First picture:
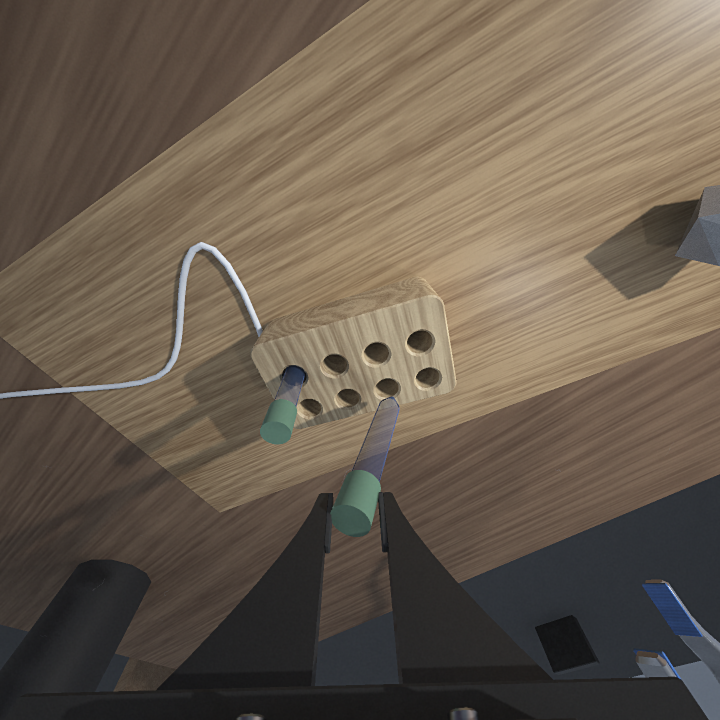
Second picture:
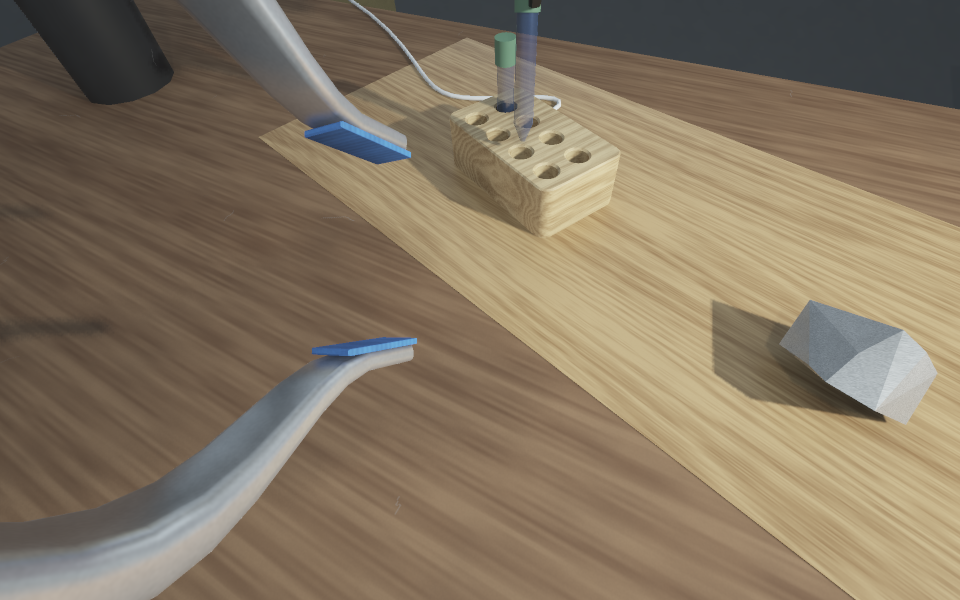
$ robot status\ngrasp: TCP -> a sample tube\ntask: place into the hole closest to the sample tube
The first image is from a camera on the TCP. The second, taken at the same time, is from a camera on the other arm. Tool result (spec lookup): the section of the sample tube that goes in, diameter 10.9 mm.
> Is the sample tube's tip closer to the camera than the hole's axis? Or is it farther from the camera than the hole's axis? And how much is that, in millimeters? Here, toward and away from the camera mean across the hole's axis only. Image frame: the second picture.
1.8 mm closer
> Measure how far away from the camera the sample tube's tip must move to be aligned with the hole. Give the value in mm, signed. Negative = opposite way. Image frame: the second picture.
1.8
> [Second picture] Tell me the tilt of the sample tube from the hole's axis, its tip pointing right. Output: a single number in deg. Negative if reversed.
-0.7
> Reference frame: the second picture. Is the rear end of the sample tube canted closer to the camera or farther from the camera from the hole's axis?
Farther
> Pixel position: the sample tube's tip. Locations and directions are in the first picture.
(392, 398)
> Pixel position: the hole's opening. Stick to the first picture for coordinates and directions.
(387, 389)
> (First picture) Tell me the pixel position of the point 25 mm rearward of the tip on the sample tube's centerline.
(383, 424)
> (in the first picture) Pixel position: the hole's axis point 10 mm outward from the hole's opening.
(389, 400)
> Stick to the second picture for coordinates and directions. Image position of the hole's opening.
(521, 151)
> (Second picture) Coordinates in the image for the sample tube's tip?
(522, 140)
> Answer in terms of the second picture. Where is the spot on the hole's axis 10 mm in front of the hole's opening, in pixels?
(521, 136)
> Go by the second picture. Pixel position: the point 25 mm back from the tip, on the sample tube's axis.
(524, 94)
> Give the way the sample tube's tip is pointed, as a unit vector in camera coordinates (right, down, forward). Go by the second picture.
[0.01, 0.83, 0.56]
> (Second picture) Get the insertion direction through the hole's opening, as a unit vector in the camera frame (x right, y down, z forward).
[0.05, 0.61, 0.79]
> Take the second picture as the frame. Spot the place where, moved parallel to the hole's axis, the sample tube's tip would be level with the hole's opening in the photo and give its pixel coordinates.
(522, 153)
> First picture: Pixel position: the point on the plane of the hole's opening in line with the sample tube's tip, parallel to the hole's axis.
(390, 389)
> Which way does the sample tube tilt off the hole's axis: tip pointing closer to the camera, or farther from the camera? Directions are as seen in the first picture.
Farther
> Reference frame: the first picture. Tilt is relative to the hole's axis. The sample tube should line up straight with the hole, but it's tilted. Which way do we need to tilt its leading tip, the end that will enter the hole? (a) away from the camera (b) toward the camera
b
